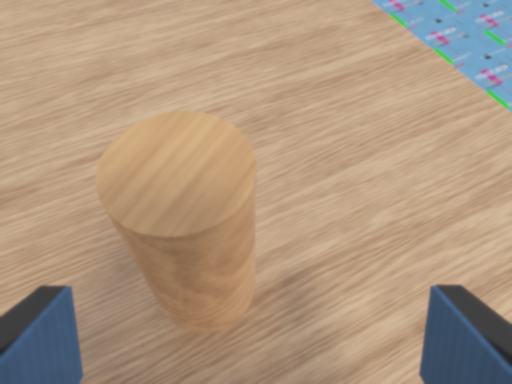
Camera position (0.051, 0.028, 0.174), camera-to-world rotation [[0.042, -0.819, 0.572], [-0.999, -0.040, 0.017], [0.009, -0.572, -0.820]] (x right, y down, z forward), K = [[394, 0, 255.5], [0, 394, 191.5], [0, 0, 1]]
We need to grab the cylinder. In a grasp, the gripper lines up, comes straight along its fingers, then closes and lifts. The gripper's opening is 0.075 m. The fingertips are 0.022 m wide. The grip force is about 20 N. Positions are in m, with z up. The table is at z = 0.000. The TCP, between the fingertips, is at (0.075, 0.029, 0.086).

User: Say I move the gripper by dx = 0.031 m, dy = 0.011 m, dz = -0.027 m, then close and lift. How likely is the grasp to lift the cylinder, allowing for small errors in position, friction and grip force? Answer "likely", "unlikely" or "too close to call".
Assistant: too close to call

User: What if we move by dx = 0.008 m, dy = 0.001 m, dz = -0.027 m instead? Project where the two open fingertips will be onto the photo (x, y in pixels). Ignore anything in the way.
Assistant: (118, 329) and (383, 328)

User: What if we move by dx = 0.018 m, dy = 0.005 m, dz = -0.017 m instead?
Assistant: (101, 283) and (371, 282)
